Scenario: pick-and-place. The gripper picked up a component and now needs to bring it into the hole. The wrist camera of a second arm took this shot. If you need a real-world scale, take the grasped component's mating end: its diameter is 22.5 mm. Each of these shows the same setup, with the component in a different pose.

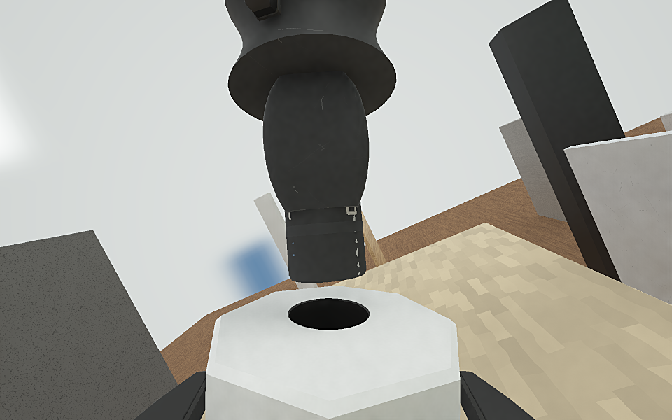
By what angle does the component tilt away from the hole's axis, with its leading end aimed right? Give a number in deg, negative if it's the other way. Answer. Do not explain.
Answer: 5

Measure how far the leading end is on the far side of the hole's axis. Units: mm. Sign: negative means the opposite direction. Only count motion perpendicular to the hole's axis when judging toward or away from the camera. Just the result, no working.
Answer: -5

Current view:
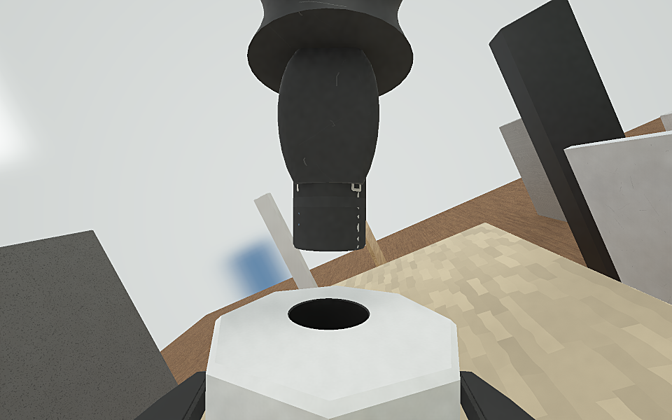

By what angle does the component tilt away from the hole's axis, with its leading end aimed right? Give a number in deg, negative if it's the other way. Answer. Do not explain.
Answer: 0

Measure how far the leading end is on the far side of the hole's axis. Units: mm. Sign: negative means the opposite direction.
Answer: 0
